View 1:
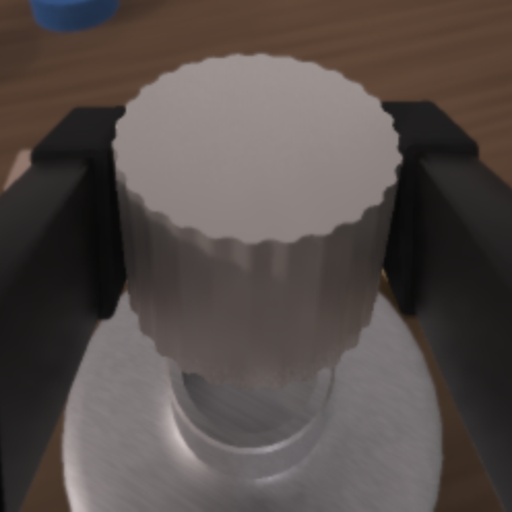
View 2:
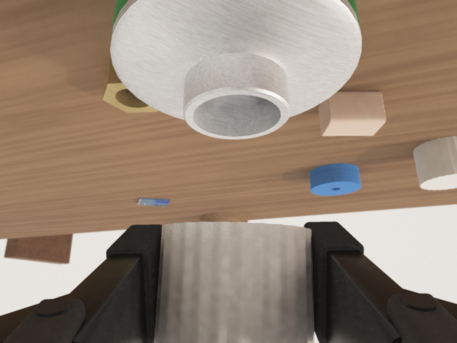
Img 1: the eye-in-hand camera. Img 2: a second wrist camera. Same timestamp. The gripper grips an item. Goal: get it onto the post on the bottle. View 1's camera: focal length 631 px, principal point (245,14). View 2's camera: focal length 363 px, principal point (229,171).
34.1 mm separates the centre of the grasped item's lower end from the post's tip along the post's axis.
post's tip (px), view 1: (250,356)
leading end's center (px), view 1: (252,266)
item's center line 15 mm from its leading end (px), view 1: (254,193)
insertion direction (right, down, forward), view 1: [0.02, 0.82, 0.57]
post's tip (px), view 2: (236,117)
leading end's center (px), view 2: (236,229)
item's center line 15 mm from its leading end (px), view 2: (235,290)
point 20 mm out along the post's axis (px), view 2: (238,181)
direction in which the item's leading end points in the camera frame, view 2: [0.03, -0.97, 0.23]
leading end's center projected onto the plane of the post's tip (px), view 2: (234,111)
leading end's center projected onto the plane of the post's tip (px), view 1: (254,377)
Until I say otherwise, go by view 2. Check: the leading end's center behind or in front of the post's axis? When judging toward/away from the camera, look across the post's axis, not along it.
in front
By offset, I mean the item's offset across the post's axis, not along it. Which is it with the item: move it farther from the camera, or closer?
Move it farther from the camera, 4 mm.
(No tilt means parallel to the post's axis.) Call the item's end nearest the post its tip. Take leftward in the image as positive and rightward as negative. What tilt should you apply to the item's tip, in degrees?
2°
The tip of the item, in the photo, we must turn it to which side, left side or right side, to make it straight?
left
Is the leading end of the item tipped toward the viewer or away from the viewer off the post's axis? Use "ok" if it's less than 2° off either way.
toward
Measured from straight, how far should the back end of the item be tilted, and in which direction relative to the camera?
6°, toward the camera
